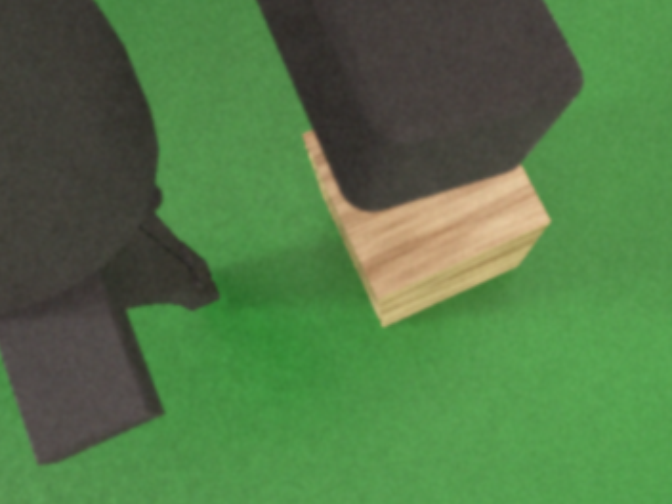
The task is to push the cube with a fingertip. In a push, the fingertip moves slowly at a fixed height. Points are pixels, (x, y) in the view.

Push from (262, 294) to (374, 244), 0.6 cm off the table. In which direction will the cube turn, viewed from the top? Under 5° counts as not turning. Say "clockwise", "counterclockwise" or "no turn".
no turn
